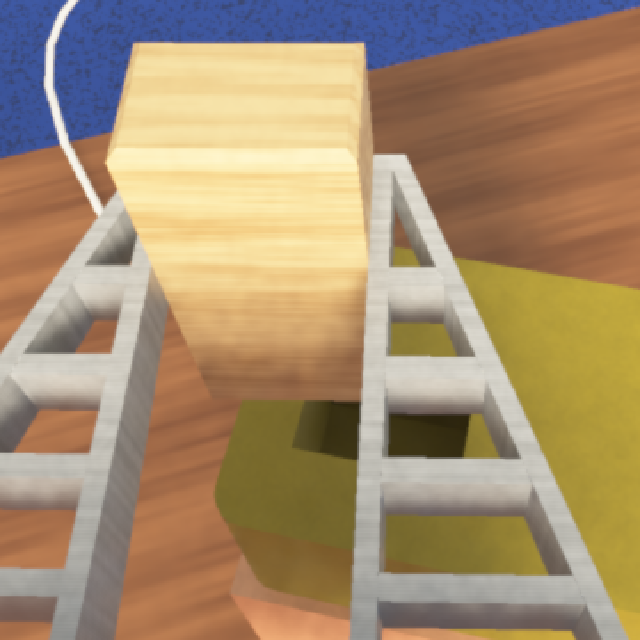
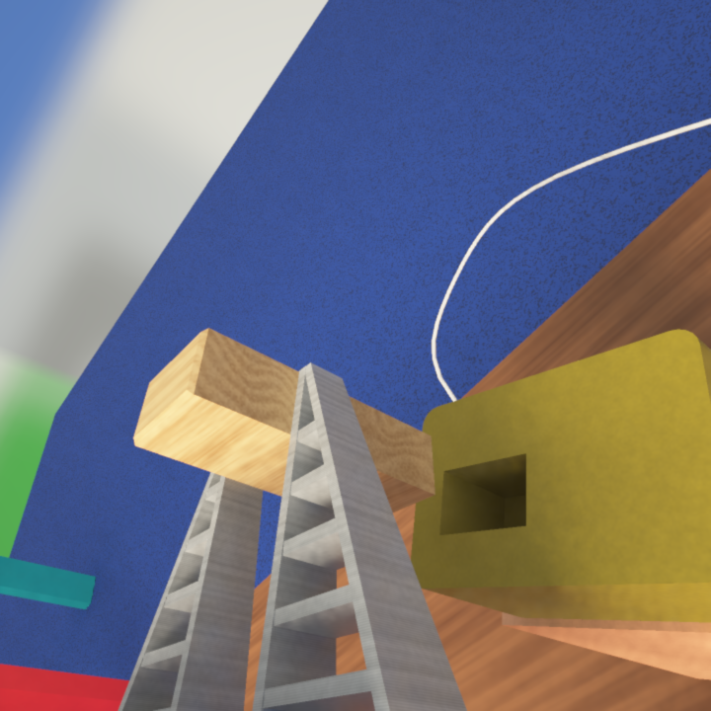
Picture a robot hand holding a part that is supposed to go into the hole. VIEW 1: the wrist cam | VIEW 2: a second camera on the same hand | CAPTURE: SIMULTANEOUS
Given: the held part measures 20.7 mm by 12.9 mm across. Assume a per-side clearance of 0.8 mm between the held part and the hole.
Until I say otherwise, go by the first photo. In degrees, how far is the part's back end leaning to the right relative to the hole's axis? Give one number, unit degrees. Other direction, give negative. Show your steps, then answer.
Leading end at (302,352)
50 mm back along its center line: (244,115)
If it were straight, that would be at (244,115)
The difference has a component of 0.0 px to the left
At about 11.59 px/mm, that's 0.0 / 11.59 = 0.0 mm
Its back end leans asin(0.0 / 50) = 0° that way
Answer: 0

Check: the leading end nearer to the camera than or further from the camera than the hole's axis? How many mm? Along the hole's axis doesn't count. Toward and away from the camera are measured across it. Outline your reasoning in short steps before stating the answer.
The first photo: leading end at (302,352), hole at (386,410)
The second photo: leading end at (400,482), hole at (481,495)
Let g be the gap along the axis, d the offset away from the first photo's camera, and s the offset to the right in the first photo
s ≈ -9.4 mm
In the first photo it looks 8.1 mm out along the axis: 0.36 g + 0.93 d + 0.08 s = 8.1
In the second photo it looks 16.2 mm out along the axis: 0.68 g + 0.55 d - 0.48 s = 16.2
Solving: g = 13.8 mm, d = 4.2 mm
Answer: 4.2 mm further

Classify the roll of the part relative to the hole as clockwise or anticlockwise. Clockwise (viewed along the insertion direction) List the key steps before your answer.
Across its leading end, its midline runs from (226,351) to (377,353)
Matched to the hole, that would run from (229,338) to (375,366)
So it's rolled about 11° anticlockwise
Answer: Anticlockwise
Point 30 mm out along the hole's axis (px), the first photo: (376,311)
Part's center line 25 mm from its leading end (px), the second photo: (304,443)
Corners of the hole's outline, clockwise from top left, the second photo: (443,471), (526,453), (526,526), (439,535)
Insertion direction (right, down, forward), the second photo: [0.76, 0.41, 0.50]
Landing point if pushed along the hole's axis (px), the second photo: (444,500)
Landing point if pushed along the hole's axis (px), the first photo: (312,394)
